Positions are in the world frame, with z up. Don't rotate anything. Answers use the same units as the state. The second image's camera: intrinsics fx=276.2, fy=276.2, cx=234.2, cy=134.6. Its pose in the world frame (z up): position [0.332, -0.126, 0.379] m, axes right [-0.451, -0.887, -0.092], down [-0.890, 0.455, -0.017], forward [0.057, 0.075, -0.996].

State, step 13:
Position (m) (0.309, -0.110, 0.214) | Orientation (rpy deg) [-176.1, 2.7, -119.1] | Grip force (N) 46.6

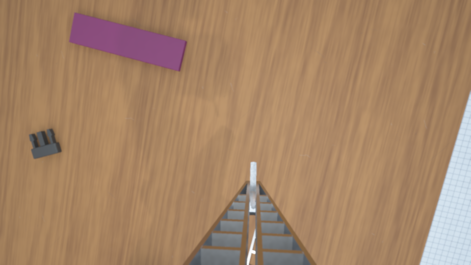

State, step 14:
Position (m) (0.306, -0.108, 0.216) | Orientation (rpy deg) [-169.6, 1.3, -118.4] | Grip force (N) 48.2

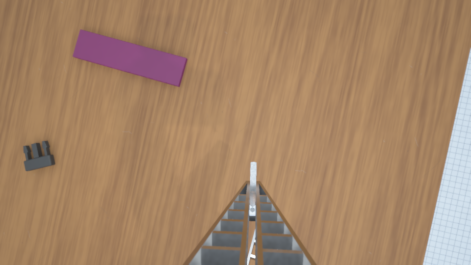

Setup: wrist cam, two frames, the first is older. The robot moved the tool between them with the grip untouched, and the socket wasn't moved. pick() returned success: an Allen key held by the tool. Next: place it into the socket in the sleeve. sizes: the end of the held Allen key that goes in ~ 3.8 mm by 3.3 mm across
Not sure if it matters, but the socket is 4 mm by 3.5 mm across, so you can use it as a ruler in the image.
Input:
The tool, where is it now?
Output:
(0.306, -0.108, 0.216)
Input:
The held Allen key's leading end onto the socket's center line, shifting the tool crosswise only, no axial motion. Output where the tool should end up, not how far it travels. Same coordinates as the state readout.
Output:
(0.306, -0.108, 0.216)
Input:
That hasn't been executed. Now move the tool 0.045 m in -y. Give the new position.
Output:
(0.306, -0.153, 0.216)
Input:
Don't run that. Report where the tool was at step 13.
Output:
(0.309, -0.110, 0.214)
